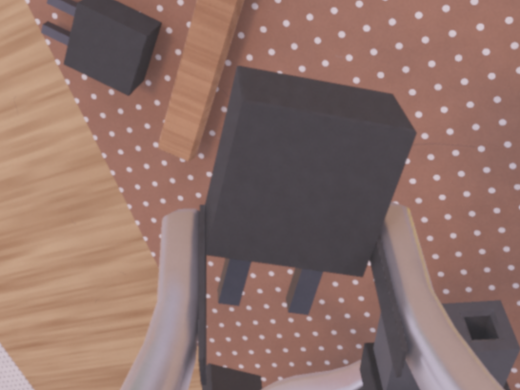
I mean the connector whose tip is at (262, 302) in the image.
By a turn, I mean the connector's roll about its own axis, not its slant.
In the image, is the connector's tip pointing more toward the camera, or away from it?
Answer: Away

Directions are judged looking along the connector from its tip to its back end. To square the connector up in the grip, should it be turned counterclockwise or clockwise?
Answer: Counterclockwise

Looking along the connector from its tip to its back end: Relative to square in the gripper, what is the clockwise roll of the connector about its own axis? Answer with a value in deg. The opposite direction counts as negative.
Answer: 2
